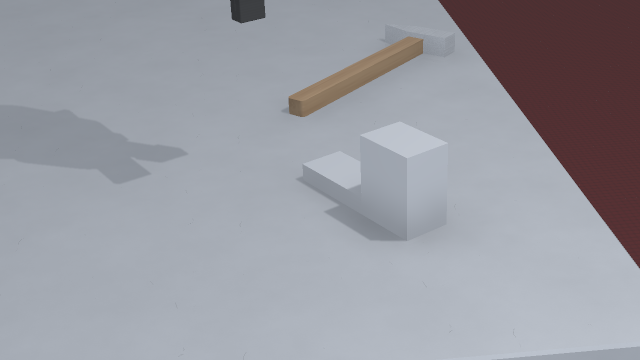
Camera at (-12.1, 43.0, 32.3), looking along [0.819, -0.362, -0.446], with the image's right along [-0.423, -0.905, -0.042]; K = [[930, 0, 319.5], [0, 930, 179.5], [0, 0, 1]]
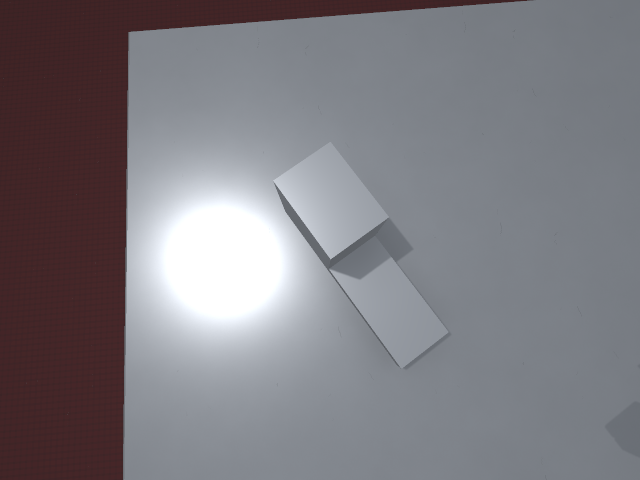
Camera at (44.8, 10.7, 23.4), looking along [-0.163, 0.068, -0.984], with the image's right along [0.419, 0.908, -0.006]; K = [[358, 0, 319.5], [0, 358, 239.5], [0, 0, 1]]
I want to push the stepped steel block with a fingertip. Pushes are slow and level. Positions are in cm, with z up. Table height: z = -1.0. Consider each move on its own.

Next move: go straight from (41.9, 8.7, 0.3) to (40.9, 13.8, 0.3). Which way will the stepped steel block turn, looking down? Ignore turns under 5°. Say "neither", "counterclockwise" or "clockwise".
clockwise

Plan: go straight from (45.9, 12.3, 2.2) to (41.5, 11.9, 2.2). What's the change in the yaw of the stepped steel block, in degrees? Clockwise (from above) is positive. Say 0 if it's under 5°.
11

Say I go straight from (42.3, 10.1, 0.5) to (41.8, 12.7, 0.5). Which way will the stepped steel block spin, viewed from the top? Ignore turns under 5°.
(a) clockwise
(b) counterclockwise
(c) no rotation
c

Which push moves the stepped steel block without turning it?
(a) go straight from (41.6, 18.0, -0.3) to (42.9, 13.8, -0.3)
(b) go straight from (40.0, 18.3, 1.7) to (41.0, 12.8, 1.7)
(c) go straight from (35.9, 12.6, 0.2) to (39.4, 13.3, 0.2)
(c)

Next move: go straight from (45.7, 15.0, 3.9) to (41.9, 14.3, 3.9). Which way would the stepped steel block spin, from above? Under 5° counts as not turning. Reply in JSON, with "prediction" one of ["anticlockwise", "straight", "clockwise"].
{"prediction": "straight"}

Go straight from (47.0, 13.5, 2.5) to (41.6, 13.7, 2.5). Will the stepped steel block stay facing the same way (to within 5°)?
Yes

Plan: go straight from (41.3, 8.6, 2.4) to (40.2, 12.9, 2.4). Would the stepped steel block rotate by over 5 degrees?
Yes.

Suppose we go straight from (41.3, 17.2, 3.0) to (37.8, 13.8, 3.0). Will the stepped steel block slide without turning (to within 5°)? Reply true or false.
false
